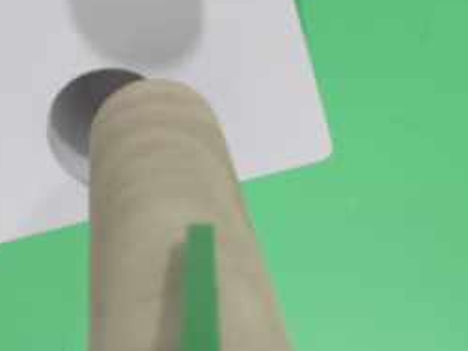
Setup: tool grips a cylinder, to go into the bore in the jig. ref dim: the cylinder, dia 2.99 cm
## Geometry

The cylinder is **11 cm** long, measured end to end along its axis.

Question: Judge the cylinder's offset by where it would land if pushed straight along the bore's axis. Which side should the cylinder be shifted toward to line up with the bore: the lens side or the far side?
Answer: the far side
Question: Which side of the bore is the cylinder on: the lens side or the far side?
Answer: the lens side
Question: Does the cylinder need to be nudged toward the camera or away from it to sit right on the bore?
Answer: Away from it
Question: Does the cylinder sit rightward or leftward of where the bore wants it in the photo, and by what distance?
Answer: Rightward, 10.4 mm
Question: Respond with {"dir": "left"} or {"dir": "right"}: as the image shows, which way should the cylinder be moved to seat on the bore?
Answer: {"dir": "left"}
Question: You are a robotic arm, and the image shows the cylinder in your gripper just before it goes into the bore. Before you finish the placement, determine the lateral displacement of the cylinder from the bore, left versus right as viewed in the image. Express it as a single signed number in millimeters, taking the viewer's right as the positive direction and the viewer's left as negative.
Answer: +10.4 mm
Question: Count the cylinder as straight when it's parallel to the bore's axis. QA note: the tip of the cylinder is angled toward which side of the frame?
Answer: Left
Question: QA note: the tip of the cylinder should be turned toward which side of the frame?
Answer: Right
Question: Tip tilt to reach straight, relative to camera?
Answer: 2° toward the camera.
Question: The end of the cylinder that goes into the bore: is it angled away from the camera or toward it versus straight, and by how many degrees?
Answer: Away from the camera, 2°
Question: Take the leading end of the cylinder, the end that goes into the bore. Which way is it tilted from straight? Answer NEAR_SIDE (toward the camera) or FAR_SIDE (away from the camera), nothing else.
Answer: FAR_SIDE
